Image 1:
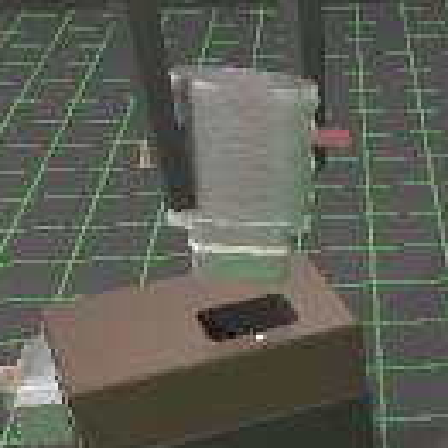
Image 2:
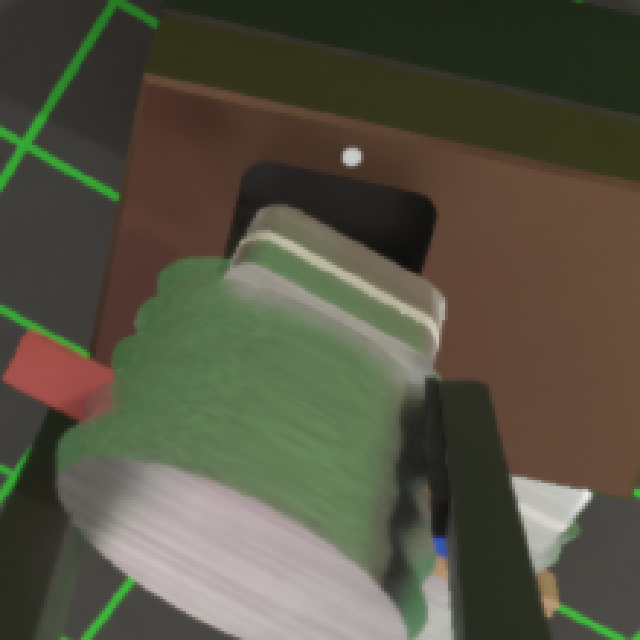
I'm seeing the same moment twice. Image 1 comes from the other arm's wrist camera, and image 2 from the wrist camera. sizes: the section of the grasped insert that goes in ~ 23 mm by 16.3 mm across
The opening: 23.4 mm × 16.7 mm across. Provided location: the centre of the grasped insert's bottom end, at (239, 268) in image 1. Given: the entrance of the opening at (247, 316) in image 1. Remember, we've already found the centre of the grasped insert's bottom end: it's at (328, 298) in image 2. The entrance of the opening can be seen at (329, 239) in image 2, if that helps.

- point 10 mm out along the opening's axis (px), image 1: (242, 281)
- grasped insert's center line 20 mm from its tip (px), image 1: (240, 190)
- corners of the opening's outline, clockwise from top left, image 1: (193, 311), (281, 291), (302, 321), (211, 343)
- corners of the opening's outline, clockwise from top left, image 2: (246, 155), (443, 198), (407, 318), (218, 278)
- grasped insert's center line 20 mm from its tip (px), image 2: (294, 395)
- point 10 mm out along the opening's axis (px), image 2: (328, 281)
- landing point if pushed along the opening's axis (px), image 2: (330, 240)
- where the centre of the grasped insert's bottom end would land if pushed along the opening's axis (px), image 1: (246, 316)
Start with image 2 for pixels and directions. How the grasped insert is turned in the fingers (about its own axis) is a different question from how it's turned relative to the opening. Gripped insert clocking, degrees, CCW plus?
-26°
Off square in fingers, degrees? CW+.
+26°
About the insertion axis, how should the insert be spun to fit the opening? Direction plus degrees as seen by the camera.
CCW 14°
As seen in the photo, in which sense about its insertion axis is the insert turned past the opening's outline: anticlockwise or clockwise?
clockwise
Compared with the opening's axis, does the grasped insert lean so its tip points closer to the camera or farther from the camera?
farther
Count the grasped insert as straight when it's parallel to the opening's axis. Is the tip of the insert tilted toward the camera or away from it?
away
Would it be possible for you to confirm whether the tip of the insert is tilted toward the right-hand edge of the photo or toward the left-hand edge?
It is tilted toward the right-hand edge.
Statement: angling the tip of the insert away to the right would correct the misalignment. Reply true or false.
false
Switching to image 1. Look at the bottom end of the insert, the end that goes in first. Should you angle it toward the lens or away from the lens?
away
